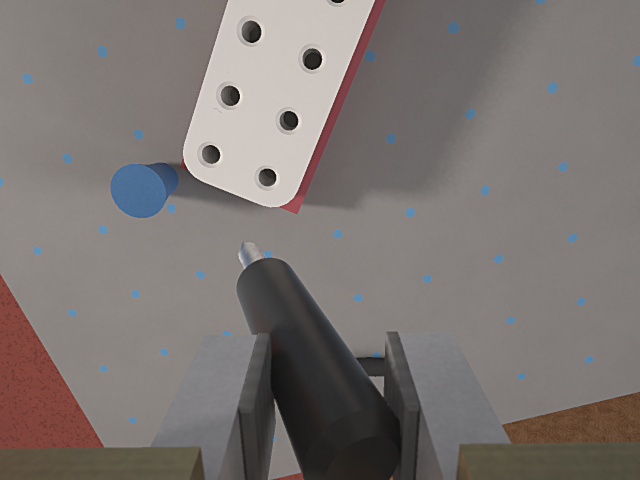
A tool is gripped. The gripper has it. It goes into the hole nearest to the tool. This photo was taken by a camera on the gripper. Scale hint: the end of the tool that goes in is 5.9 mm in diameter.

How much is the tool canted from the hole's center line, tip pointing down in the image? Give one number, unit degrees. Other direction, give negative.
-1

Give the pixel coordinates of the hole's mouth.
x=267, y=178

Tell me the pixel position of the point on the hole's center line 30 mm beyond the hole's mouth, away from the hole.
x=255, y=195

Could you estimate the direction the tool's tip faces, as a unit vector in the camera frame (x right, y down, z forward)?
[-0.33, -0.32, 0.89]

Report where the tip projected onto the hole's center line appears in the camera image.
x=242, y=216

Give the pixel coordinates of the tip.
x=244, y=242

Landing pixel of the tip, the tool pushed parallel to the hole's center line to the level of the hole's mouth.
x=268, y=197

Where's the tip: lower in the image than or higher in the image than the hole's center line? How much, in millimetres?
Lower, 7.5 mm

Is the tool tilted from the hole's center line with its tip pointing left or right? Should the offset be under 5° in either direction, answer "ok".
Left

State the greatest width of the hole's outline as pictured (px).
19 px

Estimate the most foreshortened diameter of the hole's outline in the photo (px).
18 px

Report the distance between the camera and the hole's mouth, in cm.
16.9 cm

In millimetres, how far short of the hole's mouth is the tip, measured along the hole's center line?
Hard to tell when looking along the axis: probably 40 to 58 mm. A look from the side would settle it.

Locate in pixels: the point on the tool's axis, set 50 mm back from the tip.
x=294, y=339
